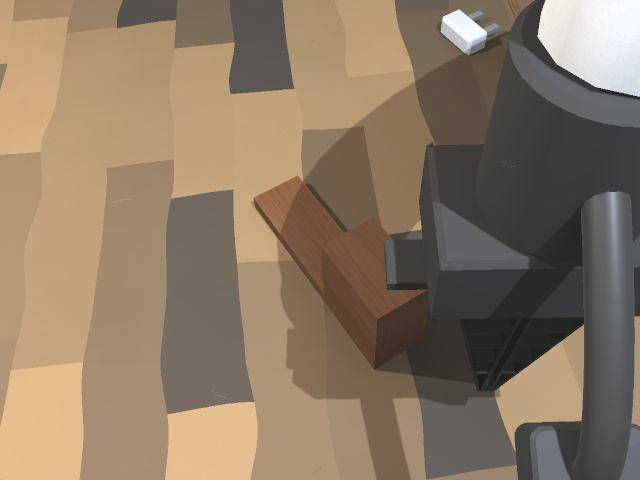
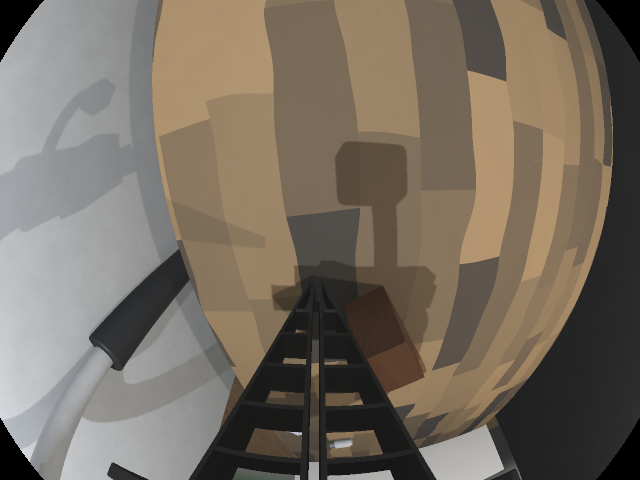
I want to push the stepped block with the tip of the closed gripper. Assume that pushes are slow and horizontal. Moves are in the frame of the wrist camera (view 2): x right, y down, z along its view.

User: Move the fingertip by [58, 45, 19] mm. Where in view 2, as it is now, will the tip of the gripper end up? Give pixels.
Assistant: [392, 336]

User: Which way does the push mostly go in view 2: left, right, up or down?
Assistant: right

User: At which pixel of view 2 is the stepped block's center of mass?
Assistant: [388, 345]

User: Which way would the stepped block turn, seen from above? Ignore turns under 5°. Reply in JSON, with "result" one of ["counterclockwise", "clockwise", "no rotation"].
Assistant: {"result": "clockwise"}

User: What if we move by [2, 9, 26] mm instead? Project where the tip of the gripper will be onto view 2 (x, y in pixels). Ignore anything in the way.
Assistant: [319, 291]

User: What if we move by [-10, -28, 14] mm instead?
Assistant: [301, 243]

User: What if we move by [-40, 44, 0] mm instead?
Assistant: [258, 347]

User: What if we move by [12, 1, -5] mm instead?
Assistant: [336, 290]

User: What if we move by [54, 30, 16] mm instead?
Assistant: [389, 321]

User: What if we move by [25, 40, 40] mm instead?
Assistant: [347, 324]

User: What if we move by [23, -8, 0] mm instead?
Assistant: [352, 274]
